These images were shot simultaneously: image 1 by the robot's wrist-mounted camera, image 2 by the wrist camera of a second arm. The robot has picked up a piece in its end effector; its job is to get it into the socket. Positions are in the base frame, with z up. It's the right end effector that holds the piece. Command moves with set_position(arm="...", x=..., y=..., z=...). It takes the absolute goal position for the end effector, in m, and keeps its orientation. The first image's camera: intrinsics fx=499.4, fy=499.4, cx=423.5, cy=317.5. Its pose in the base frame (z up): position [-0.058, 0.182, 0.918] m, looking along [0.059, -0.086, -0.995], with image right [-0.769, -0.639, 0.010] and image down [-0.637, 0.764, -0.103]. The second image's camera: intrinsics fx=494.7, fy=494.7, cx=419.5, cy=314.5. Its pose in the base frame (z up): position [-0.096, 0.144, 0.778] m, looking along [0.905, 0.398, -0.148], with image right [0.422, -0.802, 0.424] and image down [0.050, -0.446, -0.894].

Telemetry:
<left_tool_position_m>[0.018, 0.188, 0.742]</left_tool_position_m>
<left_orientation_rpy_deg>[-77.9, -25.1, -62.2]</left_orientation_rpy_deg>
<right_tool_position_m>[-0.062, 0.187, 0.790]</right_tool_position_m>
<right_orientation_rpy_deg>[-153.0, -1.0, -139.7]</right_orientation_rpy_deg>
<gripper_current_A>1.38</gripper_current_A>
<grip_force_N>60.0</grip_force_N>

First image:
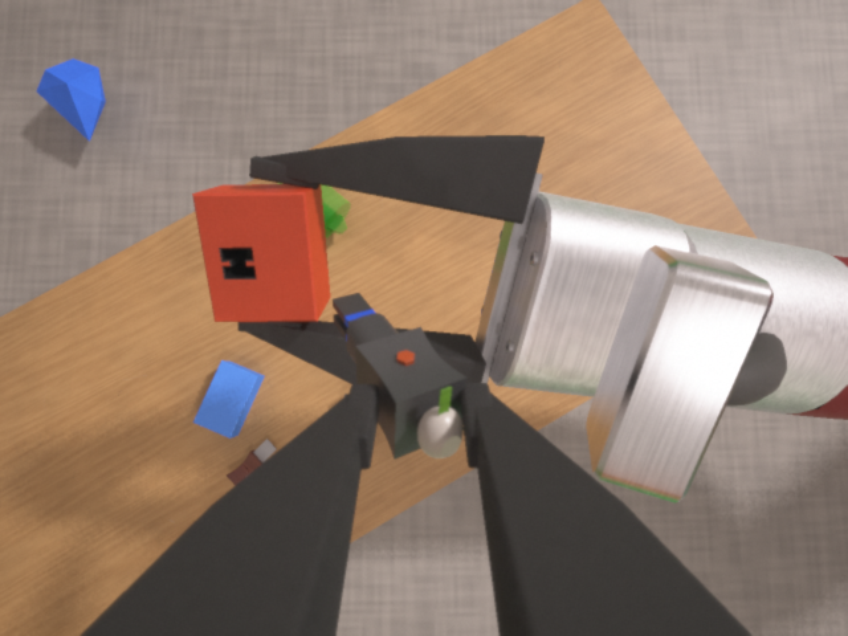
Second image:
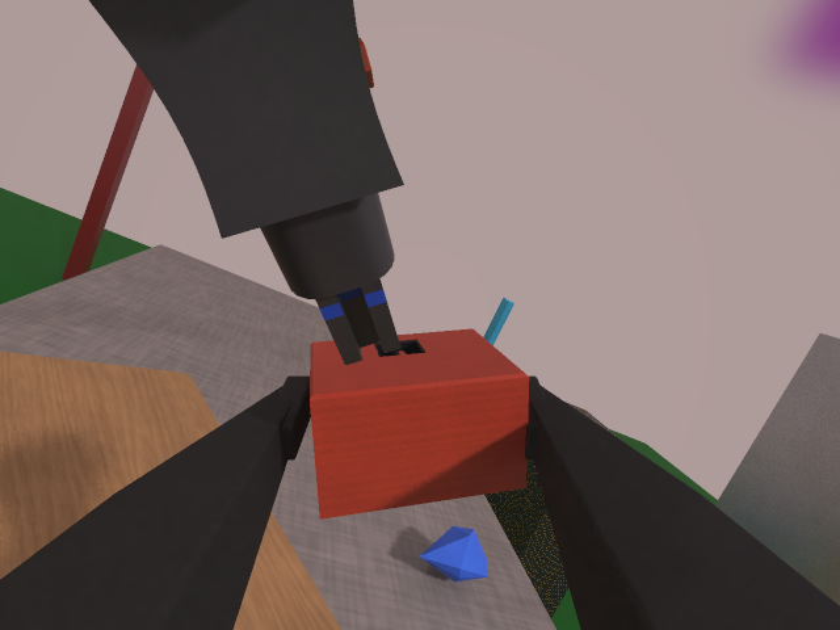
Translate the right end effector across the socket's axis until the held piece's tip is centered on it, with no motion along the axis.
set_position(arm="right", x=-0.027, y=0.204, z=0.794)
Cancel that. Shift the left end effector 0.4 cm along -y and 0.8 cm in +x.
set_position(arm="left", x=0.026, y=0.184, z=0.742)
